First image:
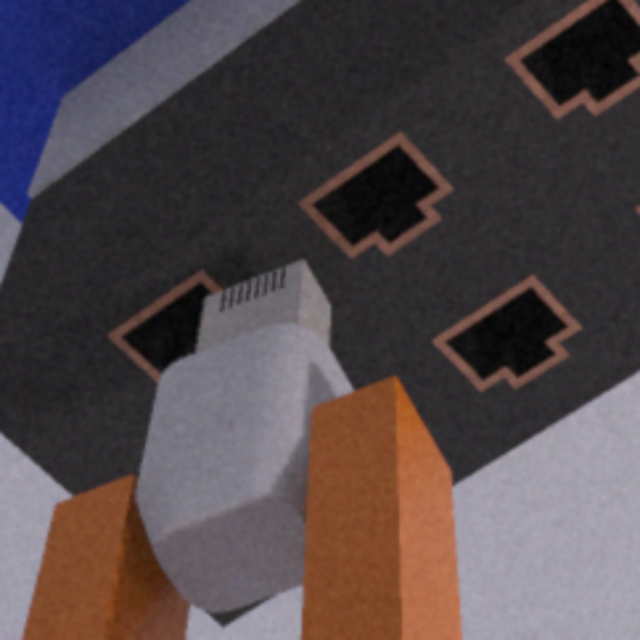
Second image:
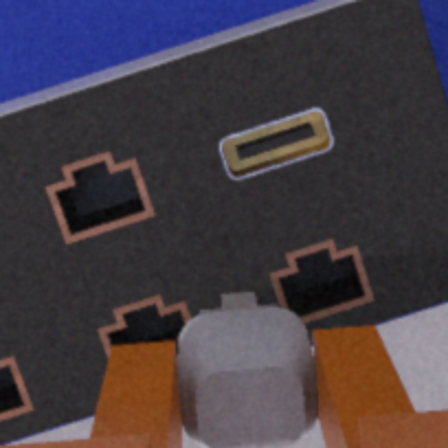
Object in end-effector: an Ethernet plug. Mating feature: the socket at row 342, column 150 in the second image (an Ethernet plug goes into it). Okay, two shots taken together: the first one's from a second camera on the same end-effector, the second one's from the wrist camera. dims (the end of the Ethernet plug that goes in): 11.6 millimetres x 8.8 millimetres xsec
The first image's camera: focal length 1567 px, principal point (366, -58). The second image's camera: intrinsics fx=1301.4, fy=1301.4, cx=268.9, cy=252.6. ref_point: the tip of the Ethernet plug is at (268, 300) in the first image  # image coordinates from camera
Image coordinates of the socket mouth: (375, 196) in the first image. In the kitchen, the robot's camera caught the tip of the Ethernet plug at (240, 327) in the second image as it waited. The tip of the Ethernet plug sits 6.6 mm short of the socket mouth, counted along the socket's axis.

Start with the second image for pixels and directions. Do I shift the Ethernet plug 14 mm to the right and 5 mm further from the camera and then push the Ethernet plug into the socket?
No. That move goes the wrong way. Twist the Ethernet plug 14 degrees anticlockwise, as seen from its rear end. Shift the Ethernet plug 14 mm to the left and 5 mm further from the camera. Then slide it straight in.
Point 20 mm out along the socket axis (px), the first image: (376, 310)
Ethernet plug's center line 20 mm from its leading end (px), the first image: (253, 428)
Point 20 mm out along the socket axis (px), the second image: (145, 383)
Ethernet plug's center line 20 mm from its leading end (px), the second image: (245, 369)
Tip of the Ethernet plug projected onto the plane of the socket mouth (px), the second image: (239, 315)
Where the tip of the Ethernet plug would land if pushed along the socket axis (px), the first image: (272, 263)
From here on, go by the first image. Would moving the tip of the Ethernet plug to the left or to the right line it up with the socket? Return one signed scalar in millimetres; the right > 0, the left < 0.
11
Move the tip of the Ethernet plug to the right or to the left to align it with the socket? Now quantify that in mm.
11 mm right
